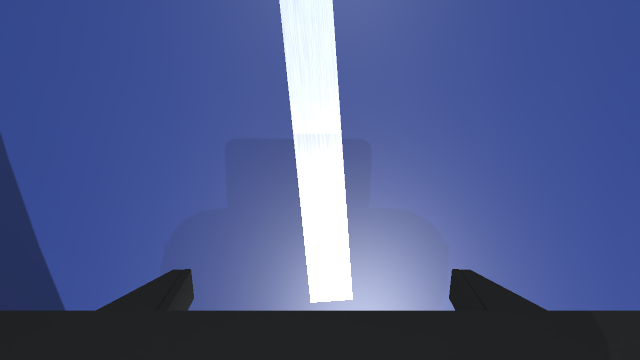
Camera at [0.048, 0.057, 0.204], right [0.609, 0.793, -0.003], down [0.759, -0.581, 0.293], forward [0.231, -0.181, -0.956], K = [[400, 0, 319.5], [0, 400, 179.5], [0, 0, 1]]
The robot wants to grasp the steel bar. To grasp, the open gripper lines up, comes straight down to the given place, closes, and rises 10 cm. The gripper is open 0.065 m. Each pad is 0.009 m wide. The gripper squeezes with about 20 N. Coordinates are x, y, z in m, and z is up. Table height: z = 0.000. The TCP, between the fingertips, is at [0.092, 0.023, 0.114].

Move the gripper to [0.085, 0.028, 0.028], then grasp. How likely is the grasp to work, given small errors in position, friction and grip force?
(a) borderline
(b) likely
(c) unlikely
a
